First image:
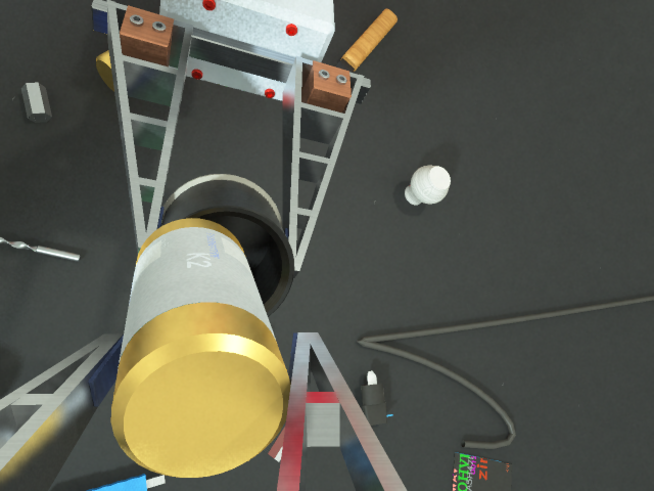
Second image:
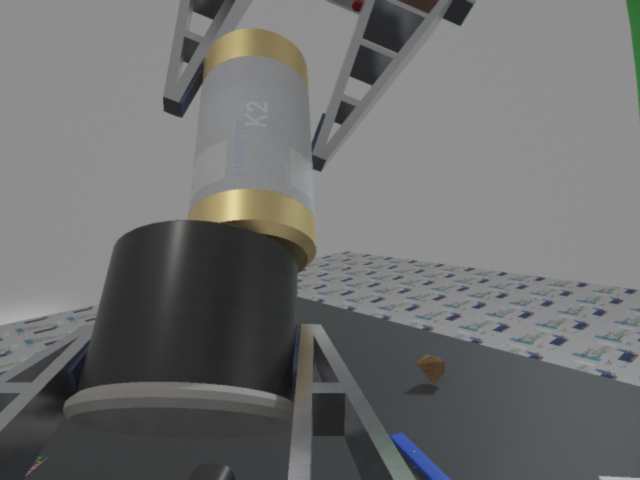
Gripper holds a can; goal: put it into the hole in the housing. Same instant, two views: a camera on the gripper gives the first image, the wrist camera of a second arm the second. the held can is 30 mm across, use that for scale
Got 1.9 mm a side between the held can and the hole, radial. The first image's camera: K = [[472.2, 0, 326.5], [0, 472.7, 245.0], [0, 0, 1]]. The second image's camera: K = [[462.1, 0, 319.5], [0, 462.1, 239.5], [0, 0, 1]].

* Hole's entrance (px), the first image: (226, 272)
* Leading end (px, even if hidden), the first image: (192, 265)
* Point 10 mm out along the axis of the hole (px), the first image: (228, 287)
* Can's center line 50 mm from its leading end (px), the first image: (202, 369)
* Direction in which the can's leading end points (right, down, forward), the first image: [-0.29, -0.36, 0.89]
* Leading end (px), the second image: (251, 261)
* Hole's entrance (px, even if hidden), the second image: (208, 266)
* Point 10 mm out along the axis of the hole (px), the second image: (213, 228)
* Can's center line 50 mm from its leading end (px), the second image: (255, 102)
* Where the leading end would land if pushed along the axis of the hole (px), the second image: (251, 264)
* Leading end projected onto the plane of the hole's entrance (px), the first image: (192, 264)
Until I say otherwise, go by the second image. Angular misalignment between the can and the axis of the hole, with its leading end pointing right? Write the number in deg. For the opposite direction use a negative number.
3
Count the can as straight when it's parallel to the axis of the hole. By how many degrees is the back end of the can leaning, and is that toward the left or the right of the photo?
3°, toward the left.
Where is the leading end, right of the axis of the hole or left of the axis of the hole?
Right
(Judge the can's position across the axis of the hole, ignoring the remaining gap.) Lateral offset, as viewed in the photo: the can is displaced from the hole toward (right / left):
Right
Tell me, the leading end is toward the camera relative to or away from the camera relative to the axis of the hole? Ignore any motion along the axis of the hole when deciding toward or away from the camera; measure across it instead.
Toward
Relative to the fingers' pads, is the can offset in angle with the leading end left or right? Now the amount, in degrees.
Right, 17°
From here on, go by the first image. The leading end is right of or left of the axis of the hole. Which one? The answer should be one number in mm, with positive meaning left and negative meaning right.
9.5
